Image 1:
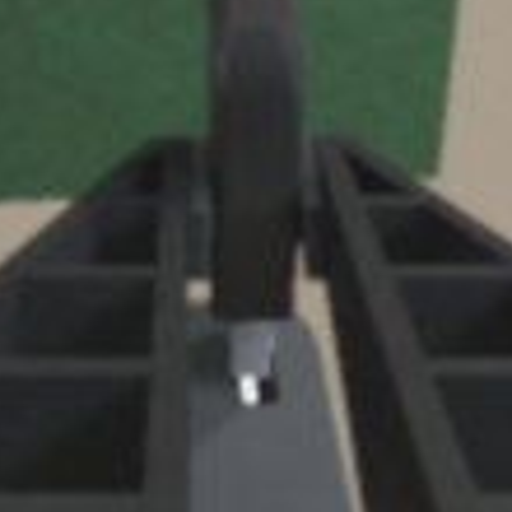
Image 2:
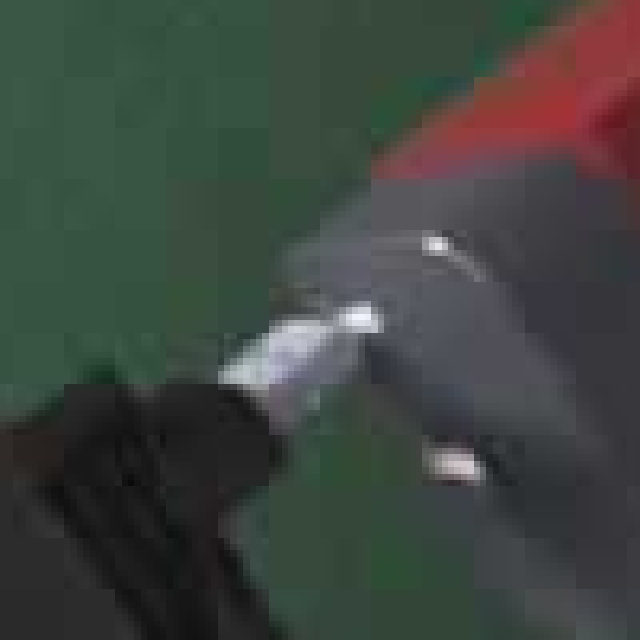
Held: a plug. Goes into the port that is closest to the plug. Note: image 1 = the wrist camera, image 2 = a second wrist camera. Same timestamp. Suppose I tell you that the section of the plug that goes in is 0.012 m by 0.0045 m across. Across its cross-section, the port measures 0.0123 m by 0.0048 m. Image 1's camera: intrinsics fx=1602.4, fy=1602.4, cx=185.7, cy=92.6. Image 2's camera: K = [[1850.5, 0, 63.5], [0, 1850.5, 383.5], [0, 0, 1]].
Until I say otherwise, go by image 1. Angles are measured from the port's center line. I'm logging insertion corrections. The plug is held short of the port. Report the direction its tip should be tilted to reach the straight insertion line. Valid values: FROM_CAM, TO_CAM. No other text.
TO_CAM
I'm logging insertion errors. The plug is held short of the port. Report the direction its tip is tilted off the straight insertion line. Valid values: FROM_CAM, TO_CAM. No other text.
FROM_CAM
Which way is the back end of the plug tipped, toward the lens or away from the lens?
Toward the lens
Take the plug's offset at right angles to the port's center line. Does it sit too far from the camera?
Yes.
